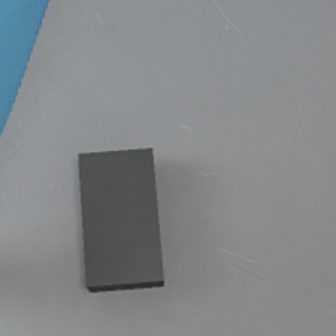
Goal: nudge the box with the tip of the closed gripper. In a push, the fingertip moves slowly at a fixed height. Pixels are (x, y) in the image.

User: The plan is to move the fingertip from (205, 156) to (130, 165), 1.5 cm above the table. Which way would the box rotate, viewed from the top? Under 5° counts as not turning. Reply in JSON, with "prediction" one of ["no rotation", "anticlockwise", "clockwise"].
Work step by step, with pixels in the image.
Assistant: In the image, it goes mostly left.
The center of mass is at (121, 220).
The push's line passes above the center of mass.
Pushing left, above the center of mass, turns it counterclockwise.
Answer: {"prediction": "anticlockwise"}
